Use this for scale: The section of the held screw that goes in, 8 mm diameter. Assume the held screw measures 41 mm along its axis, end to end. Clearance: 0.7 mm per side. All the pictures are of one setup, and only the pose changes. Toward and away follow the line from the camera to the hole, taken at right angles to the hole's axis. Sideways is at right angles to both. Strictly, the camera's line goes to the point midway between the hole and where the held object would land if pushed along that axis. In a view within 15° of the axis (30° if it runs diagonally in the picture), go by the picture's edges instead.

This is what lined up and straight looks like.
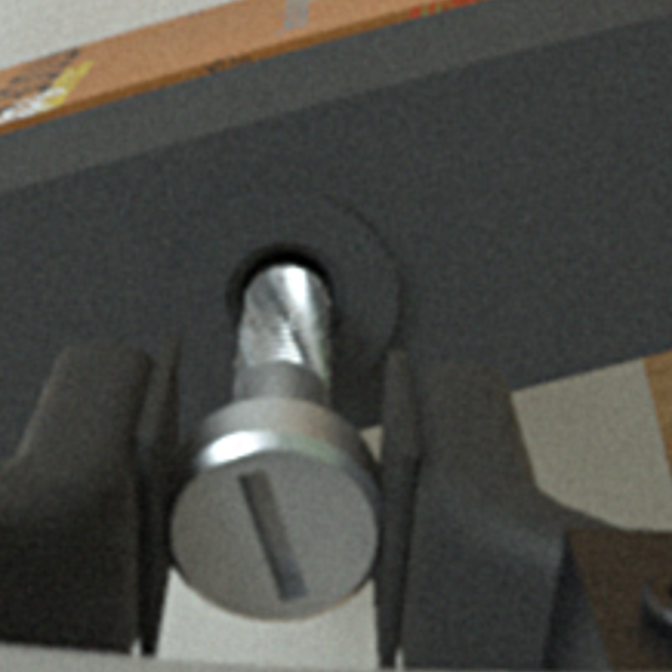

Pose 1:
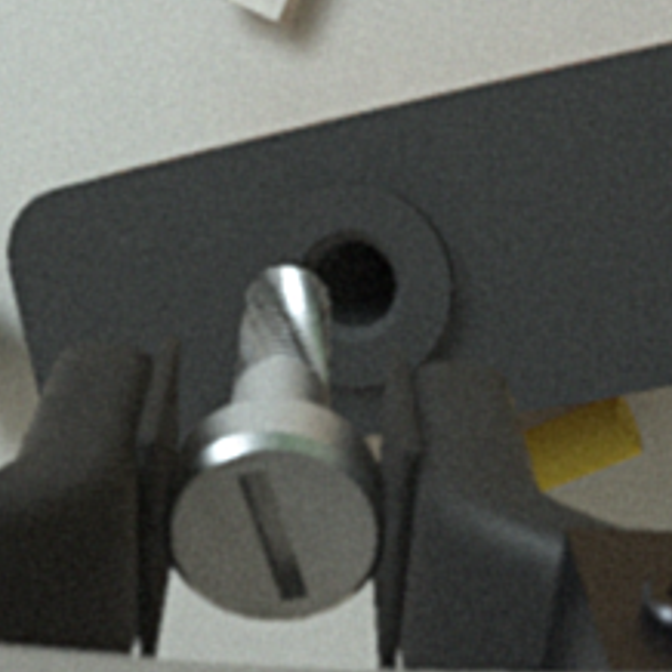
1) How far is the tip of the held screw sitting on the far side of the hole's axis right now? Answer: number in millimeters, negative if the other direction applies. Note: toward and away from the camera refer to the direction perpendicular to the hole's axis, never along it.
1.8

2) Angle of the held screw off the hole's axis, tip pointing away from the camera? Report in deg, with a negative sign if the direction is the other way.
11
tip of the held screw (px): (286, 304)
